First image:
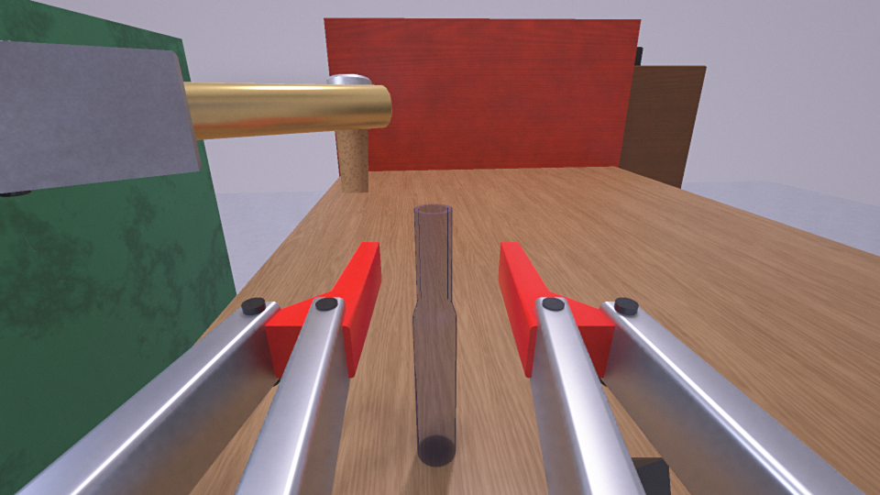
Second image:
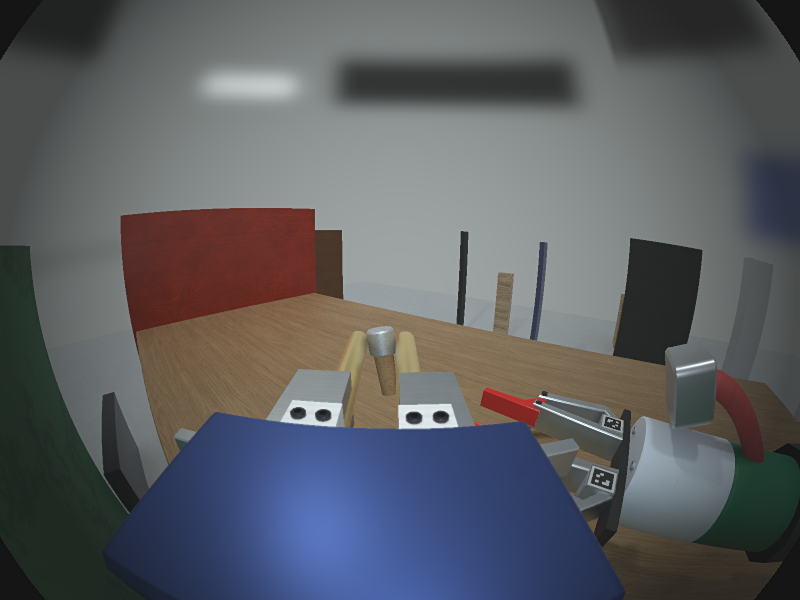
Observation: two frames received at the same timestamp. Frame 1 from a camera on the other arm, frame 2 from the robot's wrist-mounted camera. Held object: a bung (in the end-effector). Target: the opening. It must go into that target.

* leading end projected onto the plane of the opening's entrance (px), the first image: (357, 212)
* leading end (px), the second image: (389, 392)
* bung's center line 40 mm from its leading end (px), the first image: (349, 84)
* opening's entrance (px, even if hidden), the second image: (413, 383)
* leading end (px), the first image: (355, 192)
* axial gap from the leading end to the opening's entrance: 0.008 m
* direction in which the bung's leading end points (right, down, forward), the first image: [0.02, 0.98, 0.18]
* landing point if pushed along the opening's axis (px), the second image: (389, 403)

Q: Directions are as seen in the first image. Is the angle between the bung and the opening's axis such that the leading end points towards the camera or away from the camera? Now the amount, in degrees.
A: towards, 11 degrees
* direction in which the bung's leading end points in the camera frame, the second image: [0.14, 0.98, 0.11]
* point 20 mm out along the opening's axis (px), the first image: (432, 159)
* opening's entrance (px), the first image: (433, 208)
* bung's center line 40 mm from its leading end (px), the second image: (380, 332)
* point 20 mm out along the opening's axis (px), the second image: (414, 359)

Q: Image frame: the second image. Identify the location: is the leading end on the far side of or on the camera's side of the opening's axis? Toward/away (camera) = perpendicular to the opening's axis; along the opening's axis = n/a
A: camera's side

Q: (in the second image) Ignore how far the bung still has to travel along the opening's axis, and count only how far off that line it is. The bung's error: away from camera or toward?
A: Toward the camera.

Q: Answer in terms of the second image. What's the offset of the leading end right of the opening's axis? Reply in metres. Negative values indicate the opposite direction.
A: -0.016

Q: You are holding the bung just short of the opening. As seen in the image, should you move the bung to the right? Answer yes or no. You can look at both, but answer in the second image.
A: Yes
